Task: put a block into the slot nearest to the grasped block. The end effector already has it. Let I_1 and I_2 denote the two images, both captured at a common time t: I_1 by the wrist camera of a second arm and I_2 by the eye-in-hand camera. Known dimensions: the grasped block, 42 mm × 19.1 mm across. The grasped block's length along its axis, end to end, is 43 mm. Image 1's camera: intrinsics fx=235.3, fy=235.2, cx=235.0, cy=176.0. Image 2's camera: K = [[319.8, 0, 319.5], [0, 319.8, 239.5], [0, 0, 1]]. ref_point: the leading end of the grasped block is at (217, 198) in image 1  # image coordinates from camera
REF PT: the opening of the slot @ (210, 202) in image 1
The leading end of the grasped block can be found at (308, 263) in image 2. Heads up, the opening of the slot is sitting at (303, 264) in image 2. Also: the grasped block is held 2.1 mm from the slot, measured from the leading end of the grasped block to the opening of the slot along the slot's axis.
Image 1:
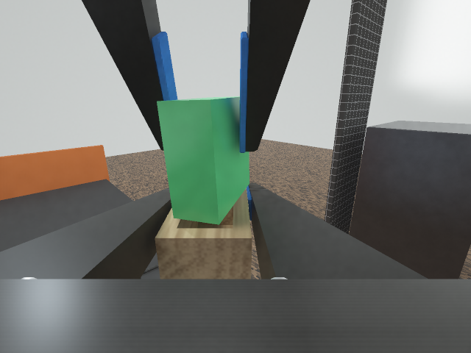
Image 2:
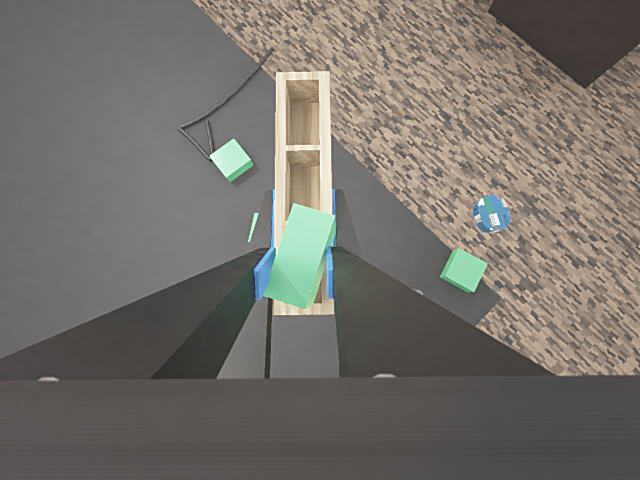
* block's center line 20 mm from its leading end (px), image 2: (304, 260)

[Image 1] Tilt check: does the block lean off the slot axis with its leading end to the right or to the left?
right

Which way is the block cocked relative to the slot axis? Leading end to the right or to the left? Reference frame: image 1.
right

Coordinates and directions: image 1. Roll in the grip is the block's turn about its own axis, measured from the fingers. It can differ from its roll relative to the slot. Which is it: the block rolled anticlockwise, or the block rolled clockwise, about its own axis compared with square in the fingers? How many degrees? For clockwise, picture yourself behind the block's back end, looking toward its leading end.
18° clockwise
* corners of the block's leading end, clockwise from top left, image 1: (173, 218), (215, 180), (249, 183), (219, 224)

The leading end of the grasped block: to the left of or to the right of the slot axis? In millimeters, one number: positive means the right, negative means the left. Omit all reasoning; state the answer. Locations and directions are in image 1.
3

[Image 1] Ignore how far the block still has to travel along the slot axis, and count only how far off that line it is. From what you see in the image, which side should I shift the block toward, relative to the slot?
The left
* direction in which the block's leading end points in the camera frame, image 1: [0.04, 0.94, 0.33]

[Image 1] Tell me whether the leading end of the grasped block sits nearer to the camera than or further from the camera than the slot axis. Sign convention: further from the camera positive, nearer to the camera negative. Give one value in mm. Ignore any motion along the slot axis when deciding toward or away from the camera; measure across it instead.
0

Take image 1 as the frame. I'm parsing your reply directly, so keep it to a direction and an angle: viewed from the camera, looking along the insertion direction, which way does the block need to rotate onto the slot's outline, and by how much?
counterclockwise 18°

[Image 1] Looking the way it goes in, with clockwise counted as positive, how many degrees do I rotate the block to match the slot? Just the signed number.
-18
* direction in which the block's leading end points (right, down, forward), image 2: [0.05, 0.16, 0.99]
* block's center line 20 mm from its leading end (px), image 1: (214, 155)
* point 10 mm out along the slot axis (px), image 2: (301, 262)
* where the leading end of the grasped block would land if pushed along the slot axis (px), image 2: (308, 264)
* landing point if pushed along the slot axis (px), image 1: (217, 202)

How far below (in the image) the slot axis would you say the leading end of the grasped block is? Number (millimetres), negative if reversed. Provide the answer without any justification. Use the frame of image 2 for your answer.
0
